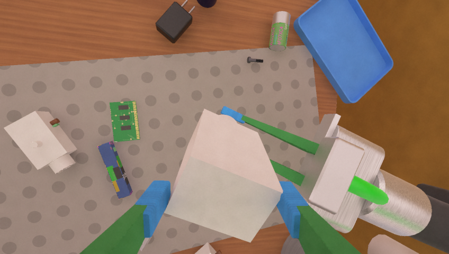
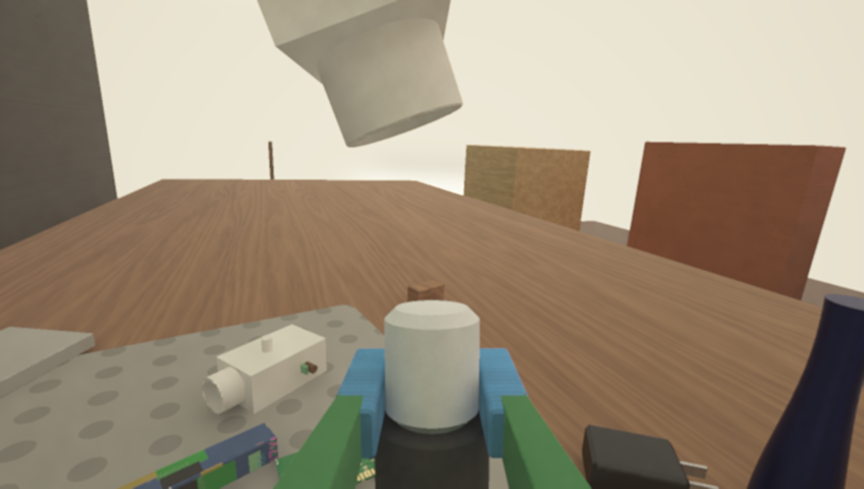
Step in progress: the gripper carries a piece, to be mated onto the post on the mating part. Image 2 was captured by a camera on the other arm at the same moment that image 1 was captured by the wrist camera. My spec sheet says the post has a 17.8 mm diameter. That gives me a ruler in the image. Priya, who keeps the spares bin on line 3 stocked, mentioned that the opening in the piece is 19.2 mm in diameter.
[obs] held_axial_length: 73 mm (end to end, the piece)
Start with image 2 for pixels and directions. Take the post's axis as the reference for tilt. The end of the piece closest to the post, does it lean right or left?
It leans right.
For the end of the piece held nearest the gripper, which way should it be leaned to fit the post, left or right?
right
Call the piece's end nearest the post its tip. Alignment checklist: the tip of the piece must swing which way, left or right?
left
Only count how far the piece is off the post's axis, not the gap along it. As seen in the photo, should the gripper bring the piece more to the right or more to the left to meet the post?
It should bring it more to the right.
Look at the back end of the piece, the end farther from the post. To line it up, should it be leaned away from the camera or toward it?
Away
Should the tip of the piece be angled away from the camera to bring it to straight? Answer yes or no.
no
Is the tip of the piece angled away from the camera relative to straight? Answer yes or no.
yes
